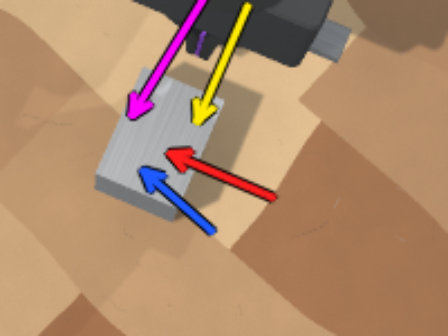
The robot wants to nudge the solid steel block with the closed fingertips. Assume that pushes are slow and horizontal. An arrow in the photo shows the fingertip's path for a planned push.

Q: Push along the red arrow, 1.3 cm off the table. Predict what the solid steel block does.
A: It slides along with almost no turn.
